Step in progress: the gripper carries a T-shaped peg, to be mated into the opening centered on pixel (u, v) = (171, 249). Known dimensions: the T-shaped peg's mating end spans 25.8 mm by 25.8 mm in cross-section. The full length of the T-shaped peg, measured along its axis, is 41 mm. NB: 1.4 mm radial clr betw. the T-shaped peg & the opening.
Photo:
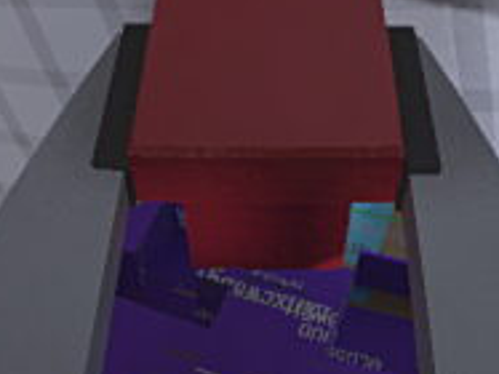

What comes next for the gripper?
Tilt the T-shaped peg's back end 3° to the far side, pivoting on its tip. Roll it 18° clockwise, as seen from its back end. Shift the T-shaped peg 19.1 mm left and 3.2 mm to the far side. Then guide it straight in.

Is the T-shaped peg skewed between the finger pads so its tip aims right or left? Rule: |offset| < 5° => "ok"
ok

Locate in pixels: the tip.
(269, 208)

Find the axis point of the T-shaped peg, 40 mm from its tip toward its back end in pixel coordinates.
(267, 59)

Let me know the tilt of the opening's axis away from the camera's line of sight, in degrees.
33°

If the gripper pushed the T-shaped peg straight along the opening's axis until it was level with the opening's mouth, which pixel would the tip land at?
(267, 257)

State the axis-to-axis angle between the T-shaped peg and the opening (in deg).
3°
